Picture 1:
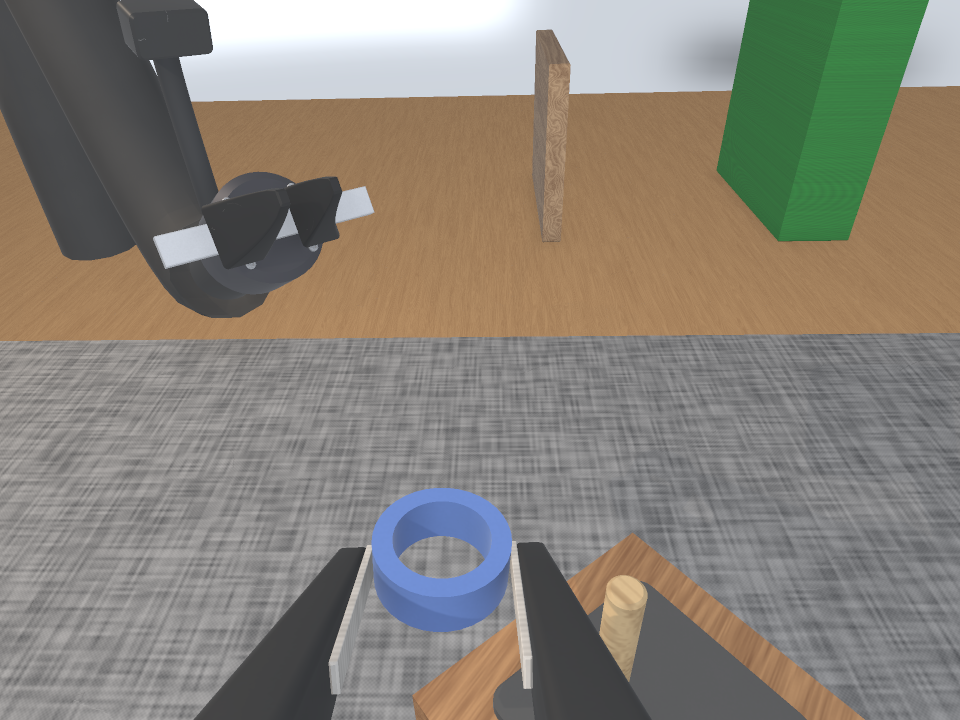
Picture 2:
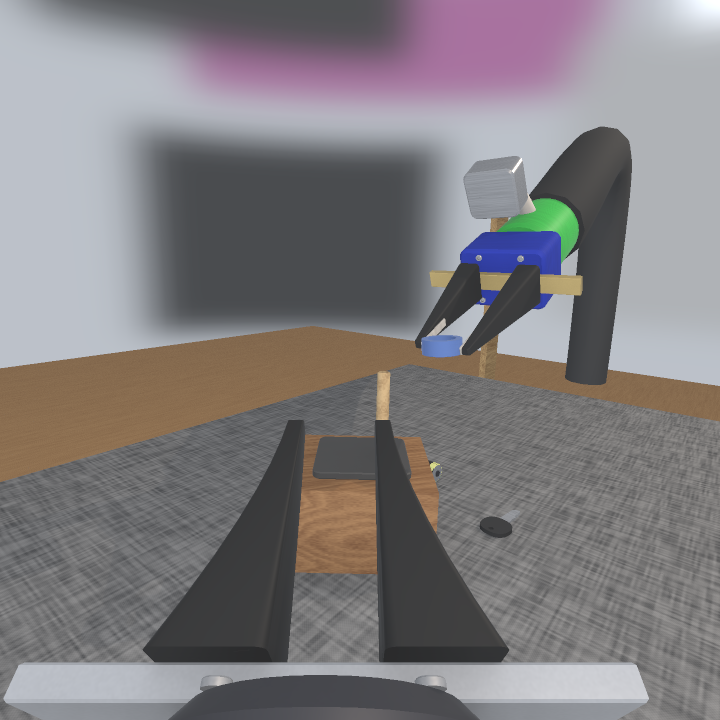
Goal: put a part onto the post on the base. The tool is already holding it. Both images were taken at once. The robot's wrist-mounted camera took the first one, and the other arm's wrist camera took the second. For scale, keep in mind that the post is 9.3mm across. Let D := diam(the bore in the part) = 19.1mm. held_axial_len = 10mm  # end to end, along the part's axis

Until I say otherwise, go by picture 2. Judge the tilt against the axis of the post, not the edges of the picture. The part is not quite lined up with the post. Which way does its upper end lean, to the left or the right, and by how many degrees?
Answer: To the left, 4.6°

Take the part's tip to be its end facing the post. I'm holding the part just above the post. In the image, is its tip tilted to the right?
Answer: Yes

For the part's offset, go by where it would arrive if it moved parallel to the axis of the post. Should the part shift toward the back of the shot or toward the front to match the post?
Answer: Toward the back

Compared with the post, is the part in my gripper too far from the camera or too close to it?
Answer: It's too close to the camera.
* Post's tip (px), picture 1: (627, 589)
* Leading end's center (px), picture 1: (441, 572)
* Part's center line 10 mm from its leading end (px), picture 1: (442, 538)
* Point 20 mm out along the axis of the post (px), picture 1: (638, 531)
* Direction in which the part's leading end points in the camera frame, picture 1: [-0.05, 0.84, 0.54]
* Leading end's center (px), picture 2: (442, 353)
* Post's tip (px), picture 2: (383, 372)
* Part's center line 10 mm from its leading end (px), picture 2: (441, 338)
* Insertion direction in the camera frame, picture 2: [-0.02, 0.98, 0.21]
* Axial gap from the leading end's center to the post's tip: 0.0182 m
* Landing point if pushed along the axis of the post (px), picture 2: (440, 379)
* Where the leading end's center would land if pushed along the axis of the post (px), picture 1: (446, 625)

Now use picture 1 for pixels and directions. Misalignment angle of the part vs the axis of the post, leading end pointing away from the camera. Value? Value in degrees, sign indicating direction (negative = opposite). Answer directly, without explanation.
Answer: -2.6

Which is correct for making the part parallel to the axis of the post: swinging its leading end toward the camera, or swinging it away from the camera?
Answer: Away
